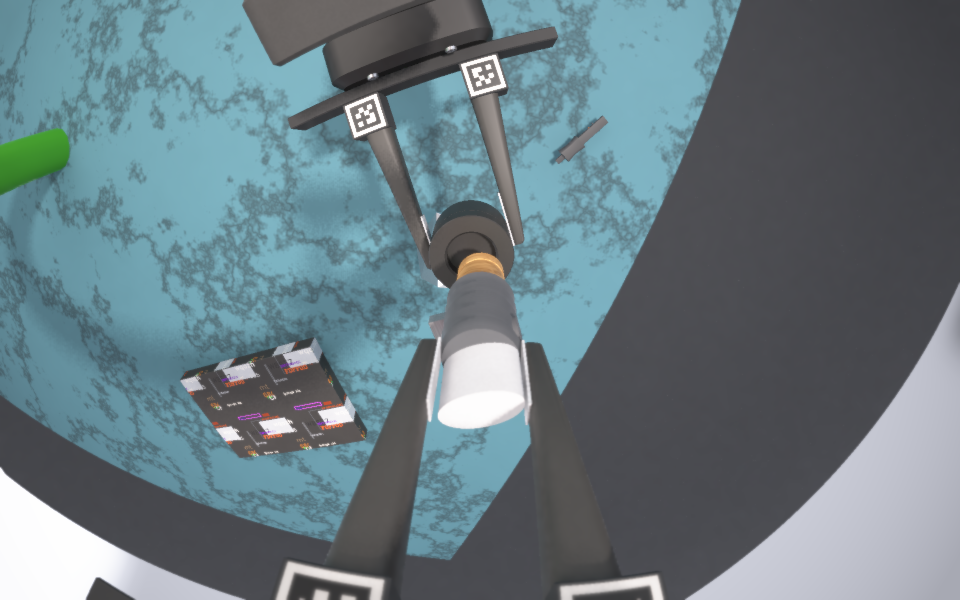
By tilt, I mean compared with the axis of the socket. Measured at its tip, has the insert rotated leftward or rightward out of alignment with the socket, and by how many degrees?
Rightward, 2°
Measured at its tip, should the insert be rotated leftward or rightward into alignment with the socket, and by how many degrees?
Leftward, 2°
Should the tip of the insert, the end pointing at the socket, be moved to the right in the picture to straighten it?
No
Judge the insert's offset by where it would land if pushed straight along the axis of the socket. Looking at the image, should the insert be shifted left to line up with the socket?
Yes
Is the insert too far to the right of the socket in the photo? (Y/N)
Y
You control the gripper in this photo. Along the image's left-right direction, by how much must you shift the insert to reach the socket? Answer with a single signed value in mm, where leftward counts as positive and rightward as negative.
+3.5 mm
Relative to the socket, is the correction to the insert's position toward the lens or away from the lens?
Toward the lens
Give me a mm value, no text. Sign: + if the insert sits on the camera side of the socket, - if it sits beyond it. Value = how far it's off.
-2.7
